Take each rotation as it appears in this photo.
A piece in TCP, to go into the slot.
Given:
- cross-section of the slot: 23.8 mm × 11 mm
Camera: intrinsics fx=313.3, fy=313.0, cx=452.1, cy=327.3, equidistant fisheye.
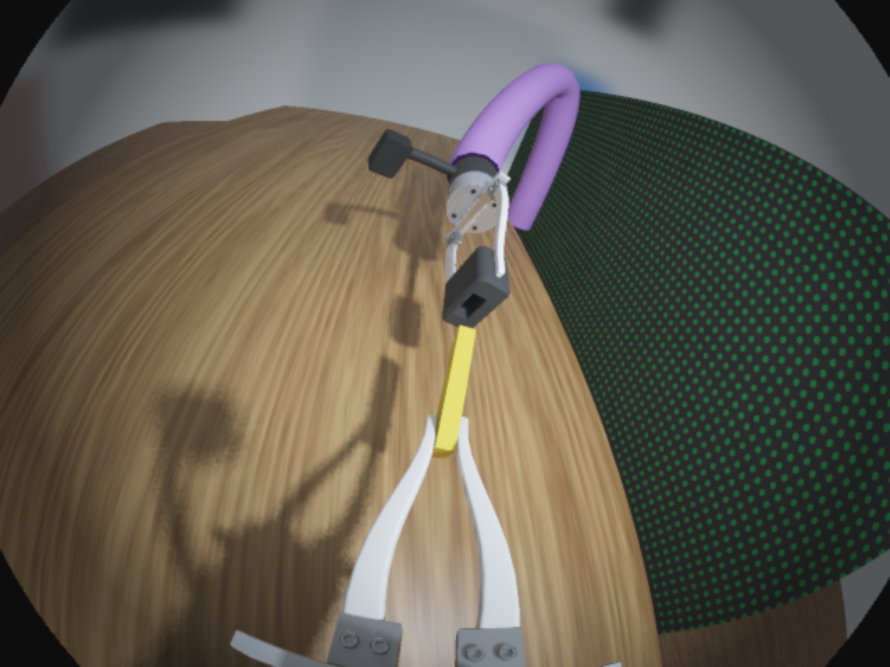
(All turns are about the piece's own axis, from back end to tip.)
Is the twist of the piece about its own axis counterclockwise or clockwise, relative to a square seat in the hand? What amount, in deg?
Clockwise, 11 degrees
